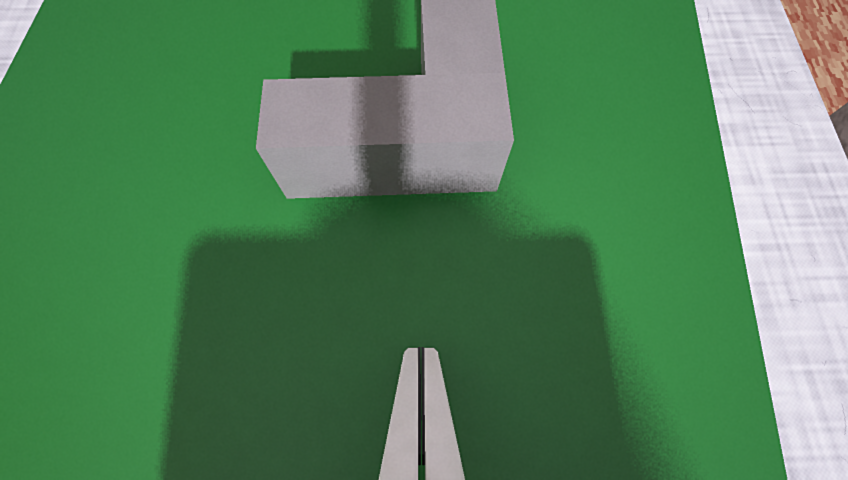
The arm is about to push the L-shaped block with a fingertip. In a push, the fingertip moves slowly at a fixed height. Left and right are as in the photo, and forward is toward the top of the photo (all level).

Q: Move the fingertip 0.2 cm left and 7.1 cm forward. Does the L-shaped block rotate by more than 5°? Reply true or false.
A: false

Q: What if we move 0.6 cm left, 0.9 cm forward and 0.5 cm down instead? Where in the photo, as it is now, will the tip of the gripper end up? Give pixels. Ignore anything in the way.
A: [403, 324]
